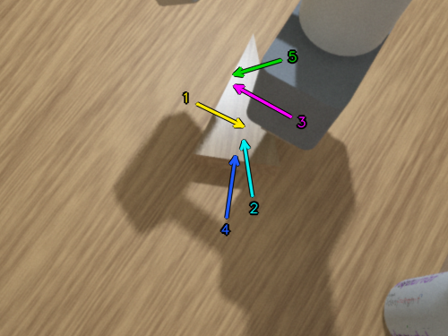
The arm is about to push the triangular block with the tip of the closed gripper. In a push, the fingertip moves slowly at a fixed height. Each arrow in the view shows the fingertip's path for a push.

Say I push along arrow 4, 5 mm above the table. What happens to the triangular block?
It slides along with almost no turn.

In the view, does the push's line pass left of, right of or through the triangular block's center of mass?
Through it

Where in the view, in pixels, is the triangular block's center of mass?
(240, 121)

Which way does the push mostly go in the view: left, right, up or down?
up

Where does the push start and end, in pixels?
From (226, 217) to (235, 156)
